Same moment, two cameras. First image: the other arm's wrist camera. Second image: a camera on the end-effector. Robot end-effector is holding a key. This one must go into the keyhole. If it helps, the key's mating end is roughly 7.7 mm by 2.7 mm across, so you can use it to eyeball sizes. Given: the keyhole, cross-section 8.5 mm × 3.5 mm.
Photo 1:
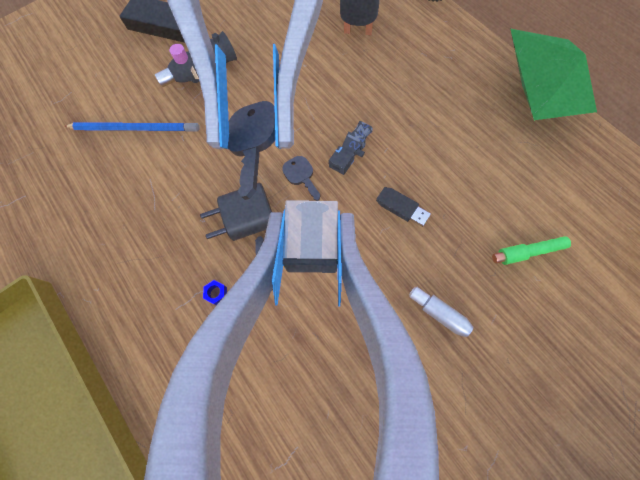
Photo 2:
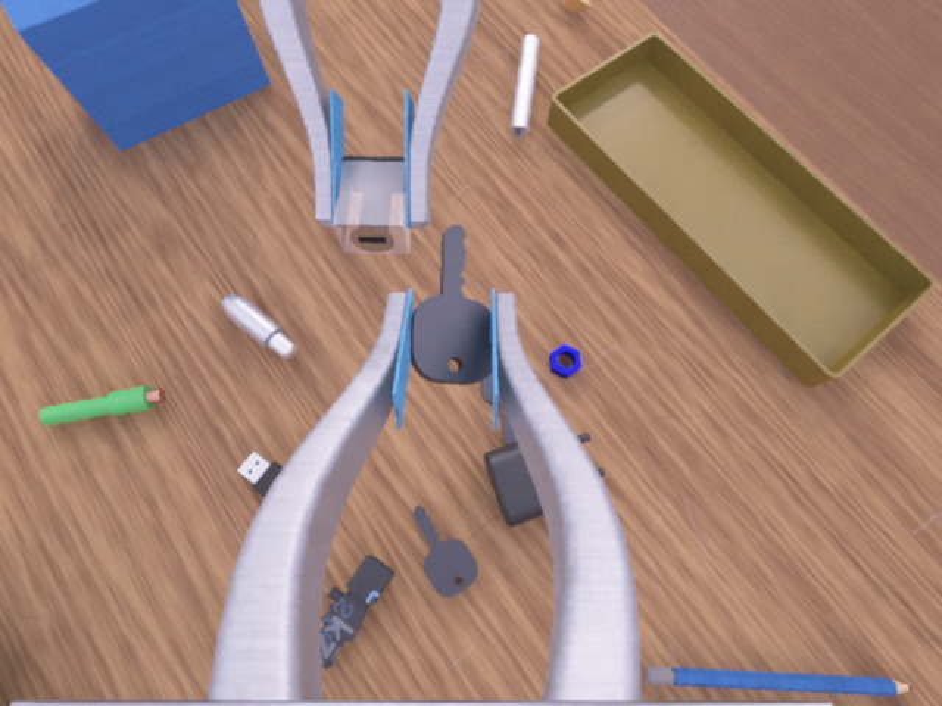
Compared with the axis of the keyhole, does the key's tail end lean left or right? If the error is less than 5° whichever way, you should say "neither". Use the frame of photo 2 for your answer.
neither
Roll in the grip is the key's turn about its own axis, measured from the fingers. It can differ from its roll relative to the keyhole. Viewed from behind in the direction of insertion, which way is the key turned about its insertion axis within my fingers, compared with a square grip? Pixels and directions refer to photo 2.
Clockwise
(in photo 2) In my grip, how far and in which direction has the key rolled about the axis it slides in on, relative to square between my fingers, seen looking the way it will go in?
21° clockwise
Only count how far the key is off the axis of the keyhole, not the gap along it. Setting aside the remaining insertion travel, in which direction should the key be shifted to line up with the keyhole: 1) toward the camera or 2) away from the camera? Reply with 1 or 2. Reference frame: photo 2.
2
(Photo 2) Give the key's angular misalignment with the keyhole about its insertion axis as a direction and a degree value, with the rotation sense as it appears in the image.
clockwise 22 deg
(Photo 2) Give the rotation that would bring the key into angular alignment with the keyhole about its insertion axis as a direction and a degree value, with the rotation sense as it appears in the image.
anticlockwise 22 deg
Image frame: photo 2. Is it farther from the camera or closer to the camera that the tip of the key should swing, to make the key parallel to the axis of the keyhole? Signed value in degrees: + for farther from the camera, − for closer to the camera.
7
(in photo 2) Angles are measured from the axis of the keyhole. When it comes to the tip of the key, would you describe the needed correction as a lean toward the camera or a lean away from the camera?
Away
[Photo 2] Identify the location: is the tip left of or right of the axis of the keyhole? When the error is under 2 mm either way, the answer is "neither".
Right
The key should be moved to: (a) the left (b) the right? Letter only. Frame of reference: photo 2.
a
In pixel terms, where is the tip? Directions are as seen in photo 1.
x=245, y=197
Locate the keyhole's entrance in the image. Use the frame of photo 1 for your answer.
x=312, y=208
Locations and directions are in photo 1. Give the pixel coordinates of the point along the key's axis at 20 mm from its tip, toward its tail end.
x=249, y=156
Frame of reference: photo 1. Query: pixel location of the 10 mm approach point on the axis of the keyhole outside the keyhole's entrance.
x=313, y=185
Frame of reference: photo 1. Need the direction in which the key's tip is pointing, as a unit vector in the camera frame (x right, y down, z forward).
[0.01, 0.91, -0.41]
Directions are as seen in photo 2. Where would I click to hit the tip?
x=455, y=226
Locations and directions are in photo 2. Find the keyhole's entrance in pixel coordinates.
x=372, y=239
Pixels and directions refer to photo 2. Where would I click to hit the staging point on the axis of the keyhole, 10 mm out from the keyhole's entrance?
x=368, y=268
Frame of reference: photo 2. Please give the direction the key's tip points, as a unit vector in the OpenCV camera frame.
[0.00, -0.97, 0.25]
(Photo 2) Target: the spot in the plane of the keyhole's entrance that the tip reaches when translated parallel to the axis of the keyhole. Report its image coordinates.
x=455, y=224
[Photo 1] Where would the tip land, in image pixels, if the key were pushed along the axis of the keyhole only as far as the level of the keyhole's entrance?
x=245, y=199
